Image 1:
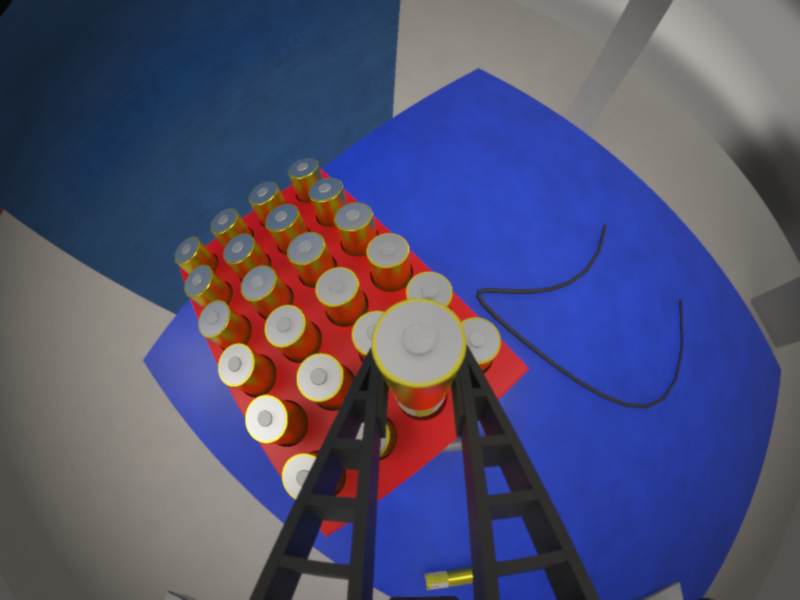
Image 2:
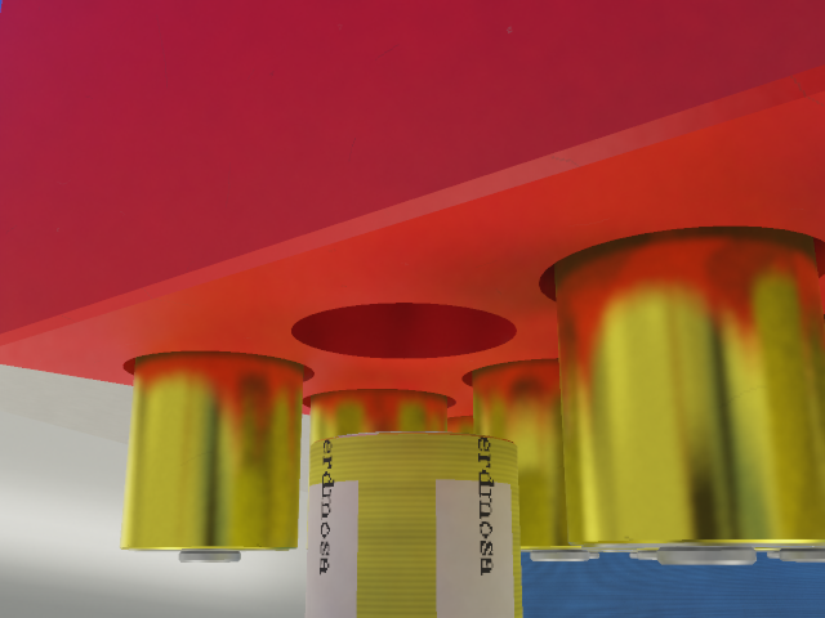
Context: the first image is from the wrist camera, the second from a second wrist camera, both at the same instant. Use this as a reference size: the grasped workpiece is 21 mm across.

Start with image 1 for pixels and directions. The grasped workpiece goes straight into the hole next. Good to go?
Yes. It's lined up and straight, so push it straight in.
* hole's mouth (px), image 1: (422, 395)
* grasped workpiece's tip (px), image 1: (420, 392)
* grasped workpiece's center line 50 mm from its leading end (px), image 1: (419, 363)
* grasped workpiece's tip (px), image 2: (413, 444)
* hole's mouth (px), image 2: (404, 334)
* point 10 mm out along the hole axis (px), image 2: (404, 428)
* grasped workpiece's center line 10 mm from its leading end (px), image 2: (413, 545)
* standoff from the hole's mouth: 12 mm
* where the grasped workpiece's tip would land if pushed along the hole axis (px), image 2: (413, 333)
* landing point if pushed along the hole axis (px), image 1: (420, 396)
